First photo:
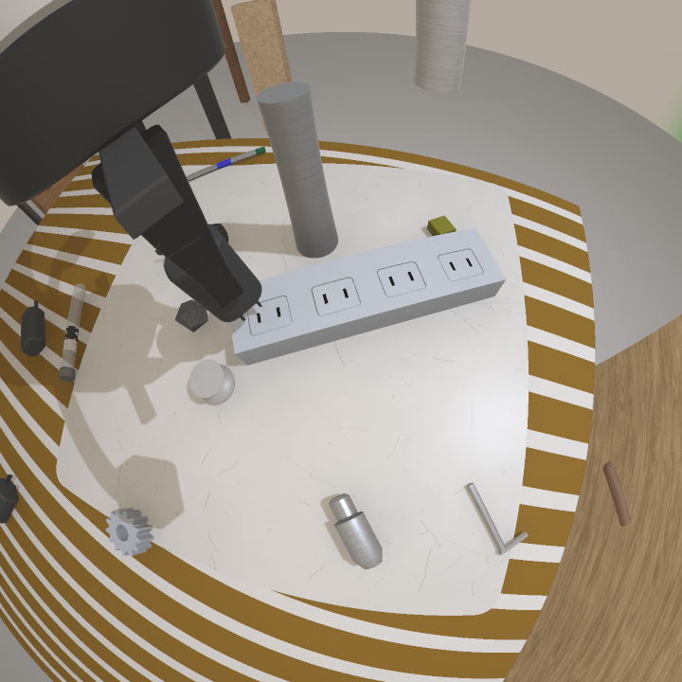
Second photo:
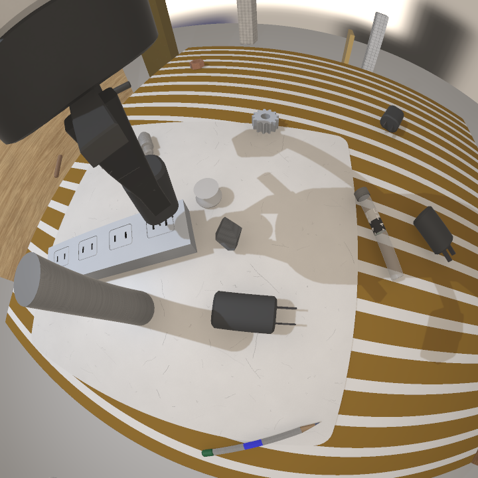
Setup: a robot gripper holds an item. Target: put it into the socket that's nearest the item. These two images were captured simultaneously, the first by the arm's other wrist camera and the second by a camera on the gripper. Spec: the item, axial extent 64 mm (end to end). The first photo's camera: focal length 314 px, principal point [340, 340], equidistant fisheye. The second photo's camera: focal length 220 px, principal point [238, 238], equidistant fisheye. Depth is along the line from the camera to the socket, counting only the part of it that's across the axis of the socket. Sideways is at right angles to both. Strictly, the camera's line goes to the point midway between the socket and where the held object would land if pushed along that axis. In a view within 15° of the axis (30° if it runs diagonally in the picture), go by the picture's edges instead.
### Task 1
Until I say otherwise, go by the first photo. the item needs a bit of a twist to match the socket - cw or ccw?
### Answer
cw

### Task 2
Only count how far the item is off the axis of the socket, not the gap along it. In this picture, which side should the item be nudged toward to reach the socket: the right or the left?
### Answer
It should be nudged toward the right.

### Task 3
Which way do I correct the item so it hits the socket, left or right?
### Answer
right

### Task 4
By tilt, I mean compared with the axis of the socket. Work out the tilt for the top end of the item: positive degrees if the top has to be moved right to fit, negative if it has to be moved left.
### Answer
+6°

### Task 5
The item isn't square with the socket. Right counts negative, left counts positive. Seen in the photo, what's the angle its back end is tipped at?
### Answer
6°

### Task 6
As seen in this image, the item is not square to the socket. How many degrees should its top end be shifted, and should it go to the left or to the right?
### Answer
6 degrees, to the right
